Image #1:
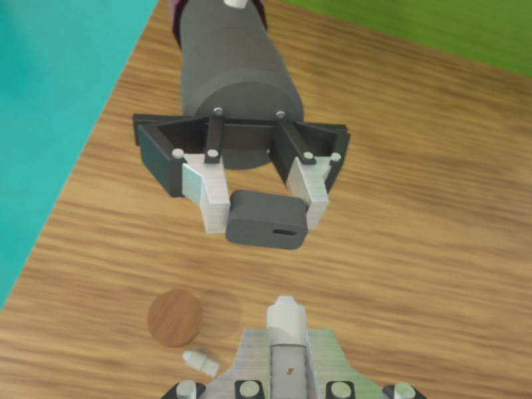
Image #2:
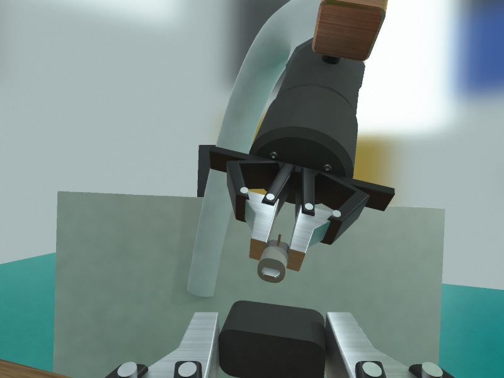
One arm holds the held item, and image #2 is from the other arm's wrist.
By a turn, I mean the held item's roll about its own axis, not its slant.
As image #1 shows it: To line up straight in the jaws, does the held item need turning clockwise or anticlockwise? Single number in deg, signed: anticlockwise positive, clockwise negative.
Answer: 3
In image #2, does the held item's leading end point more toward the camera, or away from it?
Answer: toward
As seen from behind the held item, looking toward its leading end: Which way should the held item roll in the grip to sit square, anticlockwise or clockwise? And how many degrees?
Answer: 3° anticlockwise
